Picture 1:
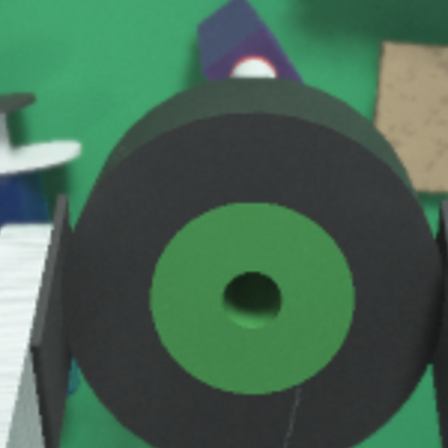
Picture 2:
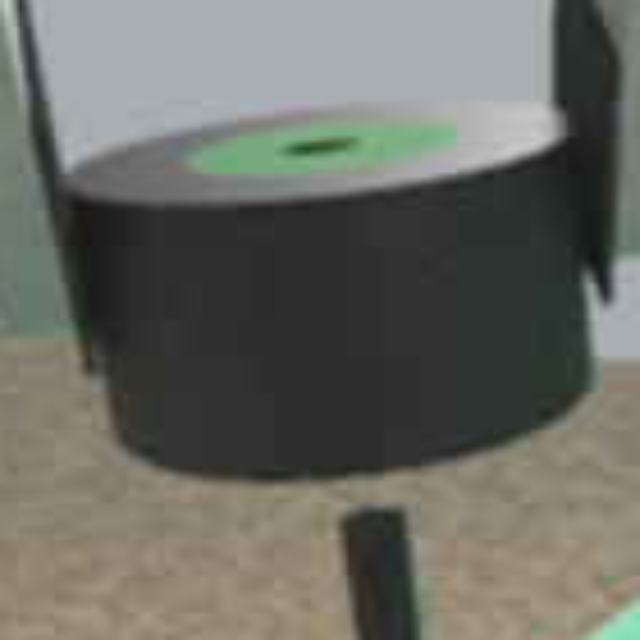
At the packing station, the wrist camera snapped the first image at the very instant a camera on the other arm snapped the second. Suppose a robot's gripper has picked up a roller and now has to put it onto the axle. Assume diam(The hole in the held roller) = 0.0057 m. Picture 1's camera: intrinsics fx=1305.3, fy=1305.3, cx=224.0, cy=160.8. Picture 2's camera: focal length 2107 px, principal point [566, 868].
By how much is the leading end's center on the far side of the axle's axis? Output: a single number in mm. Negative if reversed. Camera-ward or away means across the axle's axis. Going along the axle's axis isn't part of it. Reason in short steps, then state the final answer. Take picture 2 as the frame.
Picture 2: leading end at [356, 408], axle at [372, 518]
Picture 1: leading end at [253, 238], axle at [249, 269]
Let g be the gap along the axis, d the offset away from picture 2's camera, and s the offset to the right in picture 2
s ≈ -0.1 mm
In picture 2 it looks 8.3 mm out along the axis: 0.95 g + 0.32 d = 8.3
In picture 1 it looks -3.3 mm out along the axis: 0.33 g - 0.94 d + 0.07 s = -3.3
Solving: g = 6.8 mm, d = 5.9 mm
Answer: 5.9
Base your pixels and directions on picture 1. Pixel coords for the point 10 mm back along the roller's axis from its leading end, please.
[252, 269]
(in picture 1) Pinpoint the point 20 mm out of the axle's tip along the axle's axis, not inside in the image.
[247, 335]
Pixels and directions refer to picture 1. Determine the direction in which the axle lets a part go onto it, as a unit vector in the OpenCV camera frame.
[0.03, -0.25, 0.97]
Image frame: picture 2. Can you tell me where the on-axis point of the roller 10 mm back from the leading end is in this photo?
[337, 273]
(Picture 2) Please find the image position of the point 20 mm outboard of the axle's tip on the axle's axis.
[334, 244]
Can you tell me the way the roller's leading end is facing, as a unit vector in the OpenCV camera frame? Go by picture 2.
[0.09, 0.87, 0.48]
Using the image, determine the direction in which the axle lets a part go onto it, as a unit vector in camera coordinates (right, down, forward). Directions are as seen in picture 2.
[0.09, 0.87, 0.48]
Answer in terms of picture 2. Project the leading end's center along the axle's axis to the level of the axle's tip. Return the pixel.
[368, 494]
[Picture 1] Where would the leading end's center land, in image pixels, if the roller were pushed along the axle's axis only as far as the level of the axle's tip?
[253, 220]
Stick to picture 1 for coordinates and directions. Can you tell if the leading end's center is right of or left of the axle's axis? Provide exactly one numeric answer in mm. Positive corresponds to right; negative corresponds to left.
0.4
